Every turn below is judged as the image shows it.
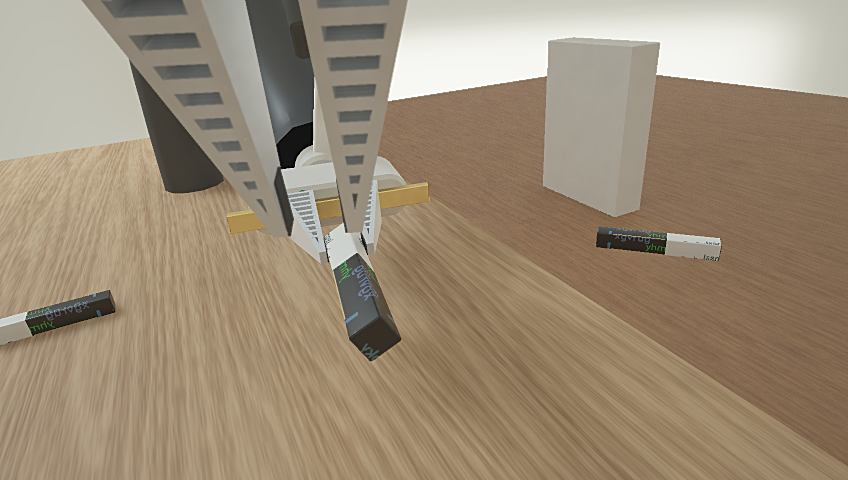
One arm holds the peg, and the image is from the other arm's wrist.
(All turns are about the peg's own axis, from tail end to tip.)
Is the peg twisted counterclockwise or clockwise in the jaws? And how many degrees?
28 degrees counterclockwise

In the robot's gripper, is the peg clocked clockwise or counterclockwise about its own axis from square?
Counterclockwise
